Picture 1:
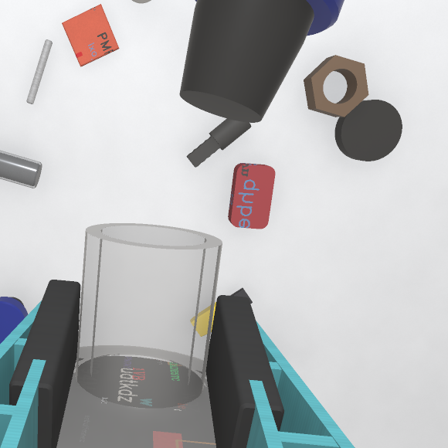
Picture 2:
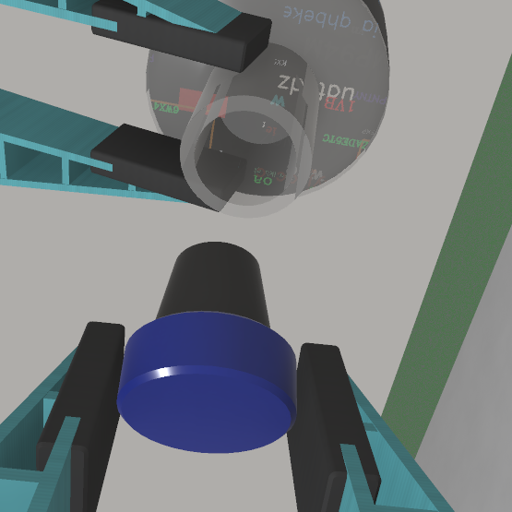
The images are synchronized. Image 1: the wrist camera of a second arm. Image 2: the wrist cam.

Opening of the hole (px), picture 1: [153, 234]
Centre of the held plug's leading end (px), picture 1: [220, 107]
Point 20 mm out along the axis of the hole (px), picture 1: [162, 141]
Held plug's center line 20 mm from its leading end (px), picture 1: [253, 11]
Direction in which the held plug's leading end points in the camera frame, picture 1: [-0.32, 0.94, 0.12]
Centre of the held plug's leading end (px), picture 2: [217, 270]
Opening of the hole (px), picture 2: [244, 160]
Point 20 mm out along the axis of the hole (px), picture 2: [231, 205]
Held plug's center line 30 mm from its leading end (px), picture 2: [207, 397]
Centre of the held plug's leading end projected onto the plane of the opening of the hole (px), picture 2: [236, 202]
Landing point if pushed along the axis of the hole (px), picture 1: [204, 239]
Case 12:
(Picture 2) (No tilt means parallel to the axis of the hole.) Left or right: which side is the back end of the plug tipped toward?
Right
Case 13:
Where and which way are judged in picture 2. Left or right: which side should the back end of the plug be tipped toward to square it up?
Left
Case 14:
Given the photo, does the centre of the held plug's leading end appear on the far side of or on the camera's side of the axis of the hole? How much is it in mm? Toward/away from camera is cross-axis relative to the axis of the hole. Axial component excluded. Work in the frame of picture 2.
Far side, 11.0 mm
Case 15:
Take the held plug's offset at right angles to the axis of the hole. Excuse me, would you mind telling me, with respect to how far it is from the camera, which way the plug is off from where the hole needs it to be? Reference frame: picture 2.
Too far from the camera
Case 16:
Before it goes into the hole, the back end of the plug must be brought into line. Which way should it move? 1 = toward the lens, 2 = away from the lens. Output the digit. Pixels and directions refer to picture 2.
1
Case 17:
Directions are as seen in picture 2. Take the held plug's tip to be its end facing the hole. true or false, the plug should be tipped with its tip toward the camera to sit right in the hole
false
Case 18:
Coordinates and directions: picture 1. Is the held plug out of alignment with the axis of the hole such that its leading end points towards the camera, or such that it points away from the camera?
Towards
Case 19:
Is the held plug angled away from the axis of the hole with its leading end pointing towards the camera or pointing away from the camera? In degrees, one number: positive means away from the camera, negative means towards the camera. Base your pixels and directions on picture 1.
-9
